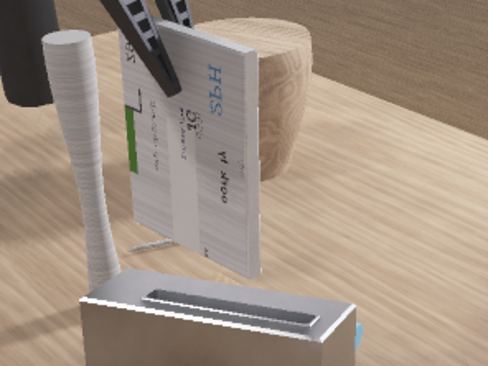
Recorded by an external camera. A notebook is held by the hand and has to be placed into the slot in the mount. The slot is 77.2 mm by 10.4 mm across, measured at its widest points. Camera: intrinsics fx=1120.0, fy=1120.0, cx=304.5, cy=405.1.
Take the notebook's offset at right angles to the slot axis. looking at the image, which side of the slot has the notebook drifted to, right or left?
left

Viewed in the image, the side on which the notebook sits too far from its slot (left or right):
Left

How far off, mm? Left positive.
13.3 mm

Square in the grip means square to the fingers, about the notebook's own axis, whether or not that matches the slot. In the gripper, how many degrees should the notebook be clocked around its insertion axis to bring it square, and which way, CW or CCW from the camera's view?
24° CCW

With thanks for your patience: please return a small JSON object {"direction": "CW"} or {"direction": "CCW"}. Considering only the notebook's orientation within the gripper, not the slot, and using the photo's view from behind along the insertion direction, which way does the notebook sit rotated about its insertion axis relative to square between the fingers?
{"direction": "CW"}

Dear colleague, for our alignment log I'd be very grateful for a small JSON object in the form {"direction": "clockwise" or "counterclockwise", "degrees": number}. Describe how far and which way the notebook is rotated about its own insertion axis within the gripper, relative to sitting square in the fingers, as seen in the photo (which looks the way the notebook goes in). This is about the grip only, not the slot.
{"direction": "clockwise", "degrees": 24}

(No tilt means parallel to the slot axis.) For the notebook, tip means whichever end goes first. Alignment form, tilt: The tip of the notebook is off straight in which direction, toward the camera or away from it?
The tip is off straight by 6° away from the camera.

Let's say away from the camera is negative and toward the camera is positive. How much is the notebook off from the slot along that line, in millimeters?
+7.9 mm

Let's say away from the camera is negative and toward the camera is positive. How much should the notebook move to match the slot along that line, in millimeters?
-7.9 mm

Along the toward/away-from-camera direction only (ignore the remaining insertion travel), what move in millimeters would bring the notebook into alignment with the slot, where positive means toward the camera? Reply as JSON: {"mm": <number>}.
{"mm": -7.9}

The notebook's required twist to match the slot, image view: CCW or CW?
CCW

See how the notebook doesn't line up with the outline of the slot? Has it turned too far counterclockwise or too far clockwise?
clockwise
